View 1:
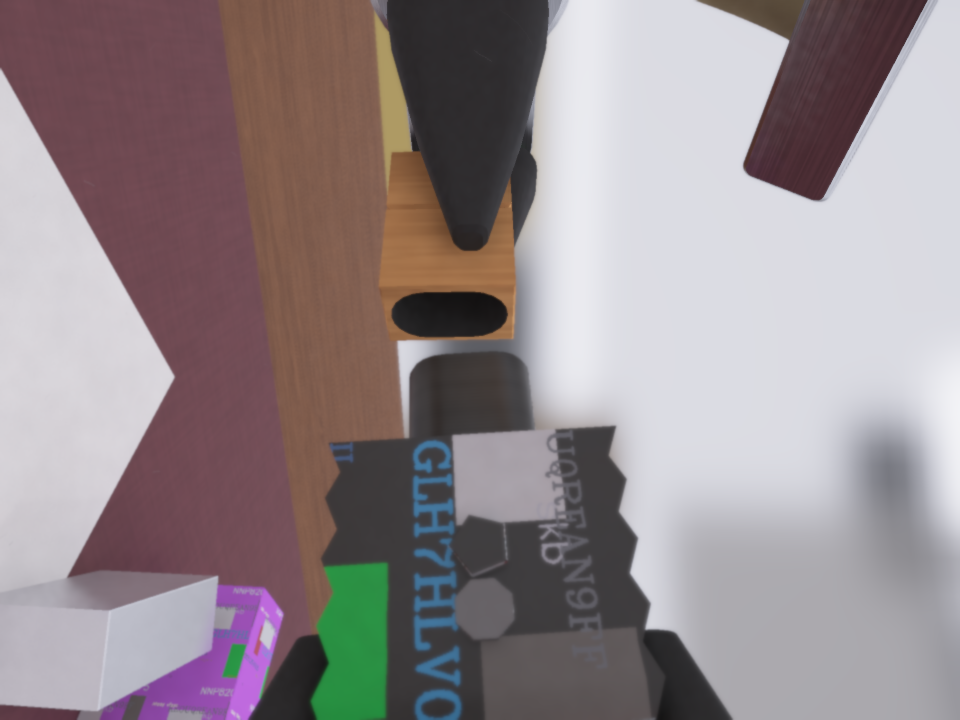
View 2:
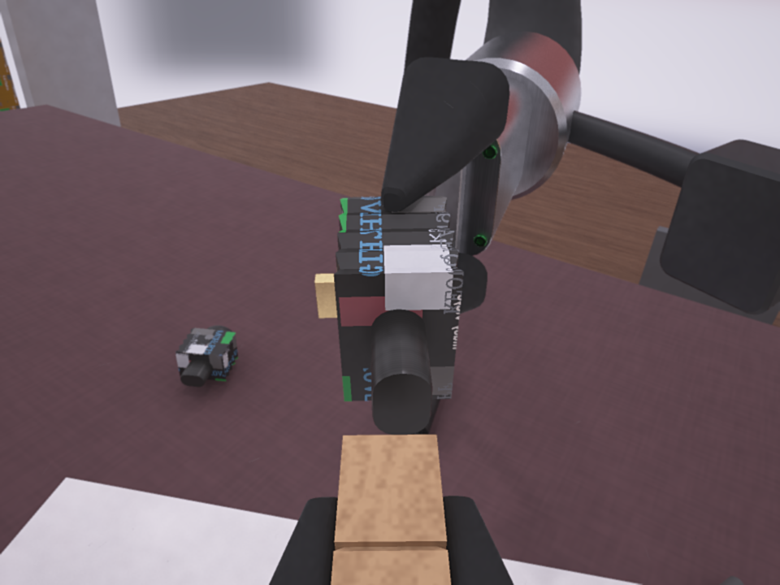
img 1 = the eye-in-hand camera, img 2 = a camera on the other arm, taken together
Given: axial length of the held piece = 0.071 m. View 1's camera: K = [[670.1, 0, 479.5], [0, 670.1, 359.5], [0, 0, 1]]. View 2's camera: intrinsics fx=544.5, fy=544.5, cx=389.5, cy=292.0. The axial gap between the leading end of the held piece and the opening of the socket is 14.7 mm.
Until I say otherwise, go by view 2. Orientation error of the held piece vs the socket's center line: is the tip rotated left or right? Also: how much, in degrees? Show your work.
Tip at (402, 406)
50 mm back along its center line: (393, 268)
If it were straight, that would be at (397, 275)
The difference has a component of 3.8 px left
At about 3.5 px/mm, that's 3.8 / 3.5 = 1.1 mm
Its back end leans asin(1.1 / 50) = 1° that way, so its tip points right
Answer: Right, 1 degree

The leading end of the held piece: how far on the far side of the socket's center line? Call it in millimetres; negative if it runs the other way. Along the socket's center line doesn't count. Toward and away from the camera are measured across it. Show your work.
View 2: tip at (402, 406), socket at (390, 476)
View 1: tip at (468, 371), socket at (449, 315)
Let g be the gap along the axis, d the offset away from view 2's camera, and s the offset to the right in view 2
s ≈ 2.7 mm
In view 2 it looks 14.1 mm out along the axis: 0.81 g - 0.58 d + 0.01 s = 14.1
In view 1 it looks 3.5 mm across the axis (right is positive): -1.0 d - 0.05 s = 3.5
Solving: g = 14.8 mm, d = -3.6 mm
Answer: -3.6

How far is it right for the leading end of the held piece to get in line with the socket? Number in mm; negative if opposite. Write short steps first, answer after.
Tip at (402, 406), socket at (390, 476)
Gap along the axis ≈ 14.7 mm
Pushed straight in, it lands at (403, 464)
Its miss has a component of 13.9 px right
Scale that way ≈ 5.2 px/mm
Offset = 13.9 / 5.2 = 2.7 mm
Answer: -2.7

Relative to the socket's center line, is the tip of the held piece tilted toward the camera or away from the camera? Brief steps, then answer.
Tip at (402, 406)
50 mm back along its center line: (393, 268)
If it were straight, that would be at (397, 275)
The difference has a component of 7.3 px toward the camera
At about 2.93 px/mm, that's 7.3 / 2.93 = 2.5 mm
Its back end leans asin(2.5 / 50) = 3° that way, so its tip points away from the camera
Answer: Away
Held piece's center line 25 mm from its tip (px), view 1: (477, 506)
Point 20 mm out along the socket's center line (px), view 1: (448, 405)
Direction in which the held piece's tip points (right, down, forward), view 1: [-0.06, -0.84, 0.54]
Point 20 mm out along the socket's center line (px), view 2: (389, 400)
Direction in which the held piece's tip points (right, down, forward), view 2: [0.03, 0.62, -0.78]
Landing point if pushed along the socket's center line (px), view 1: (468, 306)
